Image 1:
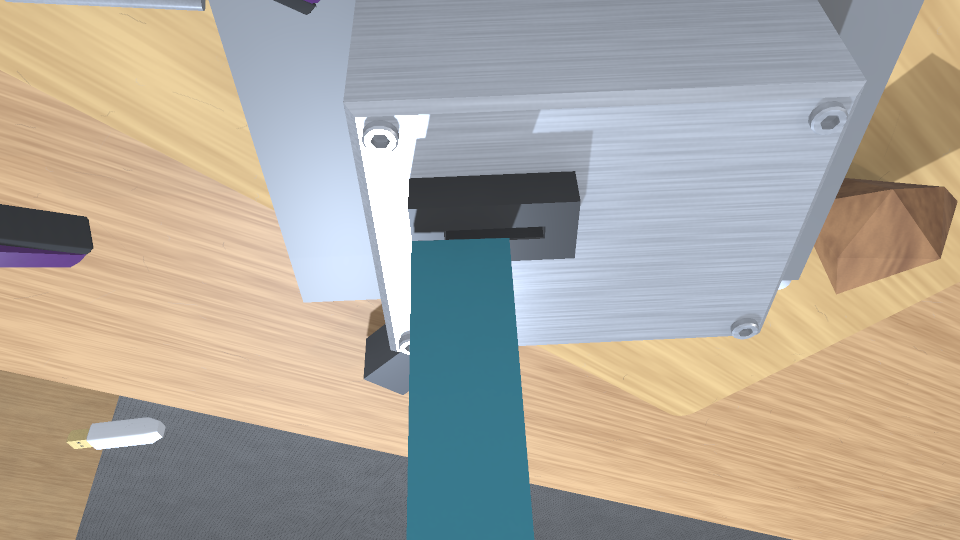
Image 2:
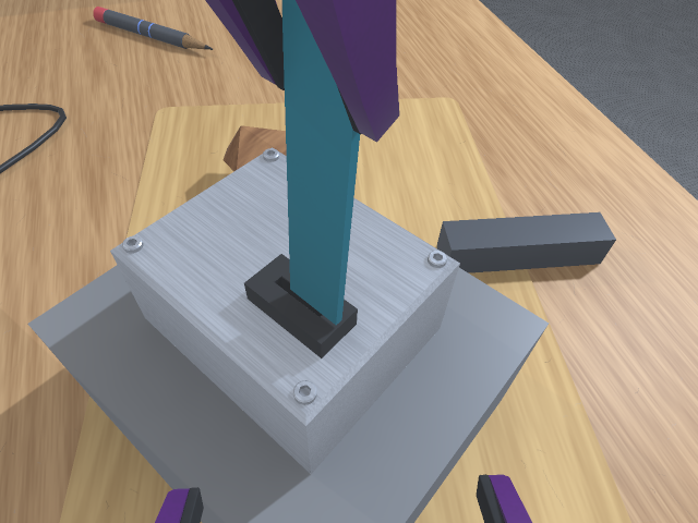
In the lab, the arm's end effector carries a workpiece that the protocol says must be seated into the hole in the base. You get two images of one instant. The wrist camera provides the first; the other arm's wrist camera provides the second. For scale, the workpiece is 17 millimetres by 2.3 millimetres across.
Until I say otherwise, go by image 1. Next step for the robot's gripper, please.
Tilt the workpiece's back end 3° to the near side, pivoting on its leading end. Shift the workpiece 6 mm right. Then slide it straight in.
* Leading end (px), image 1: [460, 242]
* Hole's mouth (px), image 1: [494, 234]
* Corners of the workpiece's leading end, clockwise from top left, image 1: [411, 240], [509, 237], [508, 245], [412, 248]
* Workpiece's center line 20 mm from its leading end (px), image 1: [463, 340]
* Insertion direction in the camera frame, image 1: [-0.05, -0.75, 0.66]
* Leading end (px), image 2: [315, 304]
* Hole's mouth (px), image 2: [299, 295]
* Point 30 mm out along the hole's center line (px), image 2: [293, 220]
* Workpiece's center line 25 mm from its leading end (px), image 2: [317, 239]
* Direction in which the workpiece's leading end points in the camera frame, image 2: [-0.07, 0.67, 0.74]
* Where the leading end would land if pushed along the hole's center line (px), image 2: [315, 308]
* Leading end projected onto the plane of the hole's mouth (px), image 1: [460, 235]
